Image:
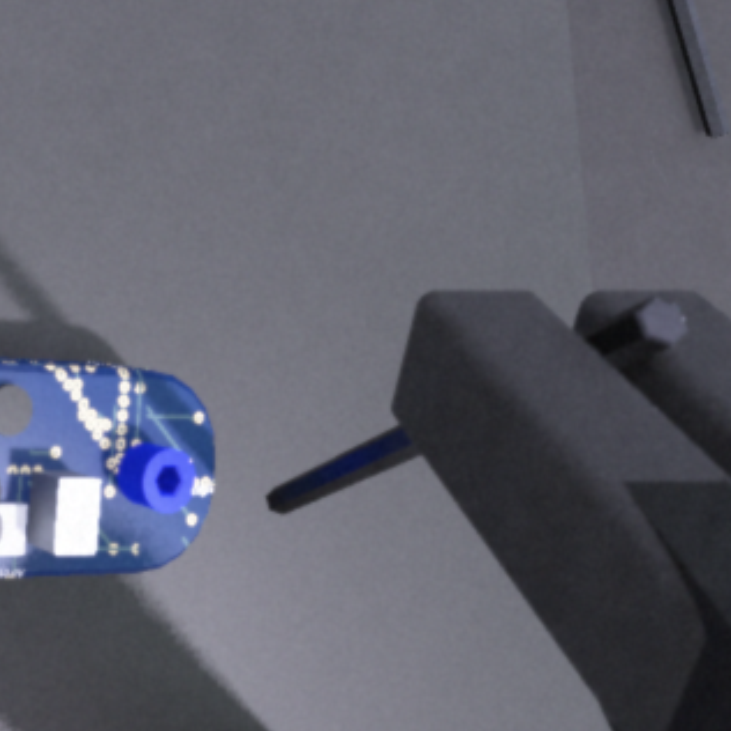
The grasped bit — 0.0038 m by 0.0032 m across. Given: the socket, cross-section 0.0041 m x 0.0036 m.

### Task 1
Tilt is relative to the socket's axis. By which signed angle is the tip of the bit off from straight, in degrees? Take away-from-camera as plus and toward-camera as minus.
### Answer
+27.9°
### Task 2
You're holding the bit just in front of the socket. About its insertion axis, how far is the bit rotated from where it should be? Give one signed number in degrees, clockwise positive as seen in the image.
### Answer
+21.0°
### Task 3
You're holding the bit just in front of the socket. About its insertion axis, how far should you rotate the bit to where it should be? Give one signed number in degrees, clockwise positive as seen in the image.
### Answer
-21.0°
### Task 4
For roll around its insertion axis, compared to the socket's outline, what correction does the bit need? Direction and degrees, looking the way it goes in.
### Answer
Counterclockwise 21.0°
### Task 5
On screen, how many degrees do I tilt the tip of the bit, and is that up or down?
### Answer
13.9°, up
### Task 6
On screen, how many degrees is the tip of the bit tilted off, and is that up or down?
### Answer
13.9°, down
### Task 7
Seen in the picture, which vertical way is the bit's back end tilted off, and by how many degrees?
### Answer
Up, 13.9°
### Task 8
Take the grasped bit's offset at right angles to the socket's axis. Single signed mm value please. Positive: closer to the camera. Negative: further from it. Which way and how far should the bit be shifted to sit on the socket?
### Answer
17
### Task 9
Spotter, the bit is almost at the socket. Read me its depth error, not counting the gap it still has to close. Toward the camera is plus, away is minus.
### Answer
-17 mm
